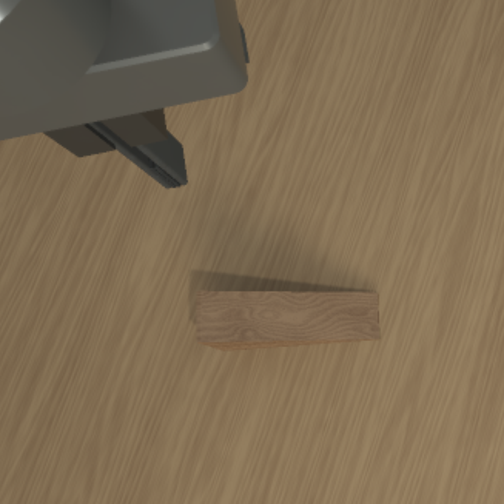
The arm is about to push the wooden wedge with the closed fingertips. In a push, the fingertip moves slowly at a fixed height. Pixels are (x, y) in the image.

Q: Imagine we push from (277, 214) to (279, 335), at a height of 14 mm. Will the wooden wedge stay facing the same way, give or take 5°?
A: No
